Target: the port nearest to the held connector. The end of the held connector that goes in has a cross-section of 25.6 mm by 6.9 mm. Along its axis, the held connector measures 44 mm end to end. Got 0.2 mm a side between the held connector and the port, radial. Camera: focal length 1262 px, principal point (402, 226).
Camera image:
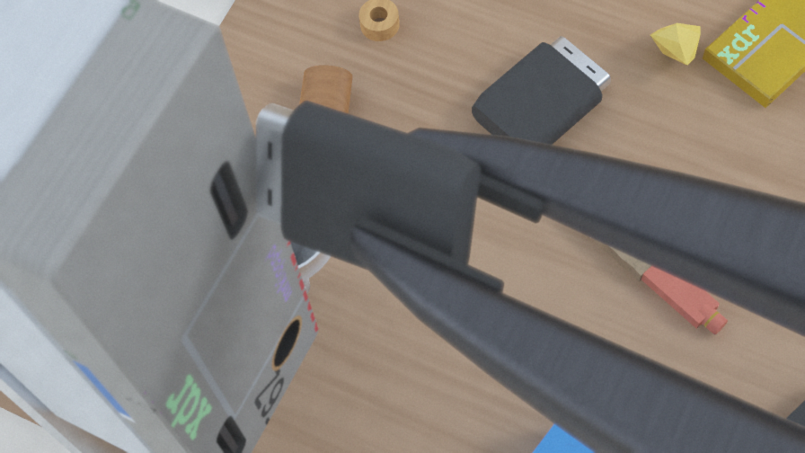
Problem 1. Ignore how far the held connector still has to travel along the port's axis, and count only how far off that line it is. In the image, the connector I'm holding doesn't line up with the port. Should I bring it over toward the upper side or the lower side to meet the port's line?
lower
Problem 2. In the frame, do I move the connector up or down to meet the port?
down
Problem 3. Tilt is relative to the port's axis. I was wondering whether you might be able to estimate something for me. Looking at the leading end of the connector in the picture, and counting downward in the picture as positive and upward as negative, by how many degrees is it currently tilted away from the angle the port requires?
+4°
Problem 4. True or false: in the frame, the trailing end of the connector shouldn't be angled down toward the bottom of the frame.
False
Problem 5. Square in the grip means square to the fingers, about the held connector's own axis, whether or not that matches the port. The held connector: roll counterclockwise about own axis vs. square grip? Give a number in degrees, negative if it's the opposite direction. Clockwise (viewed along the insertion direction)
-28
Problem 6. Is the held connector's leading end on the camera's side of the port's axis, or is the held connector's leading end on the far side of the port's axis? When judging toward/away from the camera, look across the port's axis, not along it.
far side
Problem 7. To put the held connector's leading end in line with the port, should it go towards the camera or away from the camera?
towards
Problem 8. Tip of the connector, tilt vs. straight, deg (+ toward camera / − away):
-5°
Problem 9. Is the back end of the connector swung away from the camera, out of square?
No
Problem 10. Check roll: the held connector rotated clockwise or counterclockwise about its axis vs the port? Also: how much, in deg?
28 degrees clockwise
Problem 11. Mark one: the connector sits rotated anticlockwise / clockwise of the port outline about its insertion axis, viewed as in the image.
clockwise
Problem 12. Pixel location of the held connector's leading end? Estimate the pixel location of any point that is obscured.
(264, 160)
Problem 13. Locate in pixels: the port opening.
(229, 201)
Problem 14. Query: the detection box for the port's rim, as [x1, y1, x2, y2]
[209, 161, 247, 239]
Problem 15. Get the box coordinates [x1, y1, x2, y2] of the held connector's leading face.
[255, 103, 273, 215]
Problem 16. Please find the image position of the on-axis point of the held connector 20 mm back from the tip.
(353, 191)
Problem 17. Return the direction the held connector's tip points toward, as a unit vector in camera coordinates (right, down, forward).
[-0.89, -0.32, 0.32]
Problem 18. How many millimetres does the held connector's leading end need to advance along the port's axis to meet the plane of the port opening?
1.5 mm
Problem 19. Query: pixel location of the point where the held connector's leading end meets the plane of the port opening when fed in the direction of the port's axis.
(258, 158)
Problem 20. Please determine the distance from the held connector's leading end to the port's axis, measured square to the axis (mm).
11.2
